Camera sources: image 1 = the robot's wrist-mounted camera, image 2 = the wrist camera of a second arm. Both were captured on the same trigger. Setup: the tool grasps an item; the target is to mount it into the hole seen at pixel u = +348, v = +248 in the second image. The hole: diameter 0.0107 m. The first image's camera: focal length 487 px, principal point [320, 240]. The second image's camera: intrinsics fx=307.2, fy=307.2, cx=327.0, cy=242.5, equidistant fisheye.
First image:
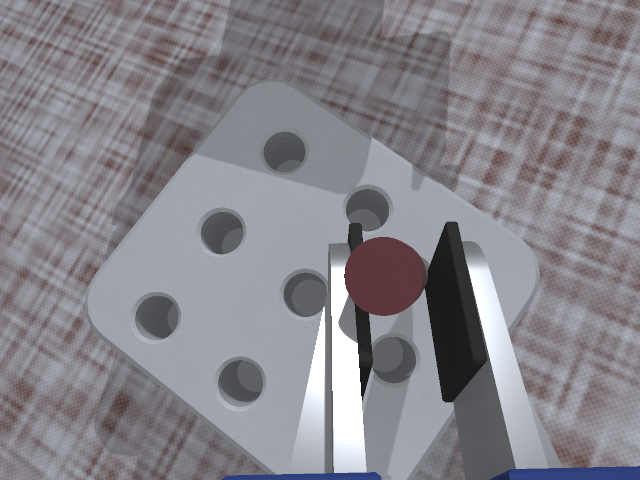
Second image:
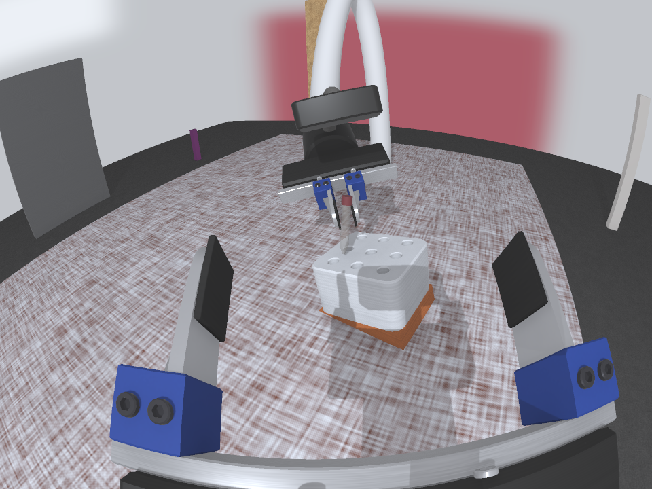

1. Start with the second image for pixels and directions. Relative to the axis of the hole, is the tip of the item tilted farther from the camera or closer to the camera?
Closer

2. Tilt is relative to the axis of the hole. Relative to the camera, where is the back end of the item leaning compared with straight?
Away from the camera

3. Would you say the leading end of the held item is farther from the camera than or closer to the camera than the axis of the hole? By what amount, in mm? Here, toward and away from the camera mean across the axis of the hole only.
Closer, 20 mm

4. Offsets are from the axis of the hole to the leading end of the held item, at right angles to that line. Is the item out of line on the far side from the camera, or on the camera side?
On the camera side, 20 mm.

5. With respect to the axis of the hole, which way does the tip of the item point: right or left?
Left

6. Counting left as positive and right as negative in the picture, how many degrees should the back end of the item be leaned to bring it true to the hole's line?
13°
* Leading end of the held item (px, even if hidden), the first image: [415, 273]
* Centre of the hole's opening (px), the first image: [393, 360]
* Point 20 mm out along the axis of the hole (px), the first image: [405, 369]
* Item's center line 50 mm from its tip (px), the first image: [386, 275]
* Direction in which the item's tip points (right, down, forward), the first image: [0.26, 0.06, 0.96]
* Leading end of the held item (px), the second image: [343, 253]
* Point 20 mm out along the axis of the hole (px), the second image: [344, 229]
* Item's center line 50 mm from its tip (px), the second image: [346, 199]
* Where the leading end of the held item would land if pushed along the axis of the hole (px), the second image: [344, 258]
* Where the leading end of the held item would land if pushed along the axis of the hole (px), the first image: [412, 275]

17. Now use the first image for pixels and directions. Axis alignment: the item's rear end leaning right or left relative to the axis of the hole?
Left

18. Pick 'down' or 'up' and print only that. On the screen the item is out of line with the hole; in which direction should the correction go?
down

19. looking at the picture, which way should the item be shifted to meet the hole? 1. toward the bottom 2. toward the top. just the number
1

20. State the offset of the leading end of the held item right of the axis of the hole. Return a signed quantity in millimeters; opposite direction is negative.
5

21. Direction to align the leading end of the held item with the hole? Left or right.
Left
